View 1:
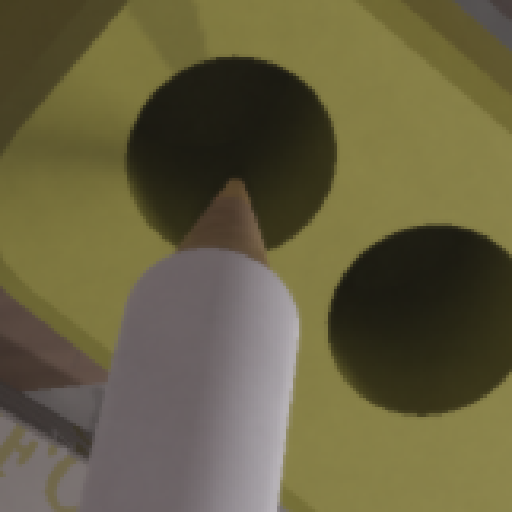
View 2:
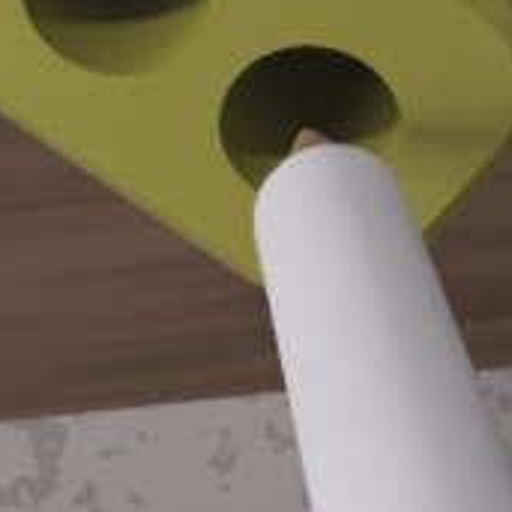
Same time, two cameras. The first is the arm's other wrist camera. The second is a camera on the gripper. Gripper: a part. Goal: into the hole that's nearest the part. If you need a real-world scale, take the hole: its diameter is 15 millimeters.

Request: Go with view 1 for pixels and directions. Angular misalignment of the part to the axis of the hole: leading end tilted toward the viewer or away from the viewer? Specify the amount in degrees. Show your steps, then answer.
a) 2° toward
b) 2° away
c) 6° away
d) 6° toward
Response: Leading end at (235, 186)
30 mm back along its center line: (195, 413)
If it were straight, that would be at (283, 344)
The difference has a component of 44.5 px away from the viewer
At about 15.26 px/mm, that's 44.5 / 15.26 = 2.9 mm
Its tail end leans asin(2.9 / 30) = 6° that way, so its leading end points toward the viewer
So: d

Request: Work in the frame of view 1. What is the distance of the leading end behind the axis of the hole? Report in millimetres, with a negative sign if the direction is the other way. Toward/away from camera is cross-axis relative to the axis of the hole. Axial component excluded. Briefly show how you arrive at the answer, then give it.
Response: View 1: leading end at (235, 186), hole at (231, 159)
View 2: leading end at (306, 135), hole at (310, 128)
Let g be the gap along the axis, d the offset away from view 1's camera, and s the offset to the right in view 1
s ≈ -0.2 mm
In view 1 it looks 1.8 mm out along the axis: 0.32 g + 0.95 d = 1.8
In view 2 it looks 0.6 mm out along the axis: 0.46 g - 0.78 d + 0.42 s = 0.6
Solving: g = 3.0 mm, d = 0.9 mm
So: 0.9

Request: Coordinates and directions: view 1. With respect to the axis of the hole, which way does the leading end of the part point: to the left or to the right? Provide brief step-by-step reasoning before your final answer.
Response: Leading end at (235, 186)
30 mm back along its center line: (195, 413)
If it were straight, that would be at (283, 344)
The difference has a component of 105.3 px to the left
At about 16.7 px/mm, that's 105.3 / 16.7 = 6.3 mm
Its tail end leans asin(6.3 / 30) = 12° that way, so its leading end points to the right
So: Right

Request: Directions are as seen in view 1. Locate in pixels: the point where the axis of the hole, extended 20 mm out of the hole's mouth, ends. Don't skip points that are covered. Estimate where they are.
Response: (260, 255)

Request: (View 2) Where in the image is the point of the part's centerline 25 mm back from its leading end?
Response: (339, 244)

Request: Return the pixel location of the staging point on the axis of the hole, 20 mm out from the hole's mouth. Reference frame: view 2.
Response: (291, 252)

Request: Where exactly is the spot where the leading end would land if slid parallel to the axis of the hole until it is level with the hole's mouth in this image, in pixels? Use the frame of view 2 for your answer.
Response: (309, 118)

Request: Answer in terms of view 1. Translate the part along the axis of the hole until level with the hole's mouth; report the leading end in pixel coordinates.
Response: (231, 172)
